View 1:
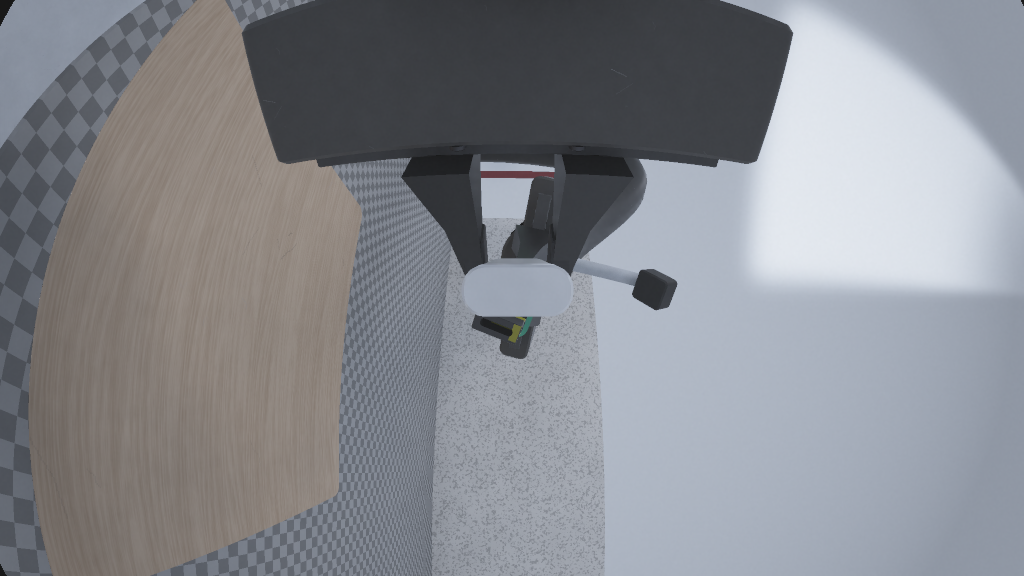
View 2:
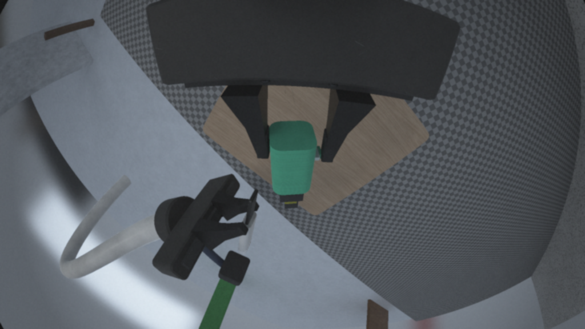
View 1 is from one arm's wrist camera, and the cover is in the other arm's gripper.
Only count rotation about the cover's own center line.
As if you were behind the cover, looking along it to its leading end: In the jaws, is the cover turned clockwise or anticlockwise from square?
Anticlockwise
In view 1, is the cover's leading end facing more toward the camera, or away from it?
Toward
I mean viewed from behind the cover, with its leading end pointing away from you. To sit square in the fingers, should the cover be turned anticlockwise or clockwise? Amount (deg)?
Clockwise, 8 degrees
